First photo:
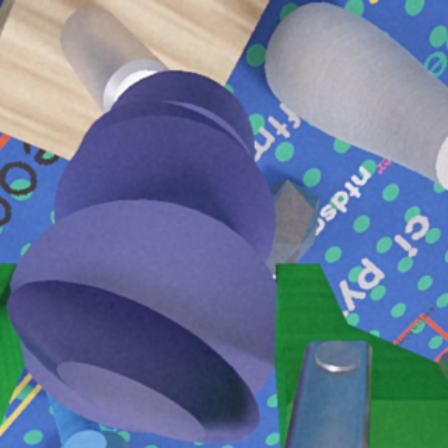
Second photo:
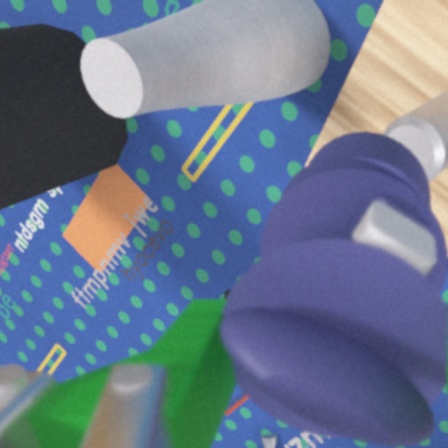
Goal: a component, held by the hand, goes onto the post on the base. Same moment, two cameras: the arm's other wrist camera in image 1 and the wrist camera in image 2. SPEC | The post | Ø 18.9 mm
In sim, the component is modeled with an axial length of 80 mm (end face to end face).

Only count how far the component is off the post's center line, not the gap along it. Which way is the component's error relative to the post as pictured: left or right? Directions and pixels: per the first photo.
Left
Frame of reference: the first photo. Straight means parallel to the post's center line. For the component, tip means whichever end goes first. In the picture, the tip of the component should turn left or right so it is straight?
left
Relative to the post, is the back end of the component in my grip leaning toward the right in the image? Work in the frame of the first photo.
No
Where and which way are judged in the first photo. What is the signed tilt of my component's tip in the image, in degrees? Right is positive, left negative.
21°
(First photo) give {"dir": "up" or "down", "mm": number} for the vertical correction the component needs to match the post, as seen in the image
{"dir": "down", "mm": 1.7}
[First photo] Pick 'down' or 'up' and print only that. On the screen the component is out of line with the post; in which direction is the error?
up
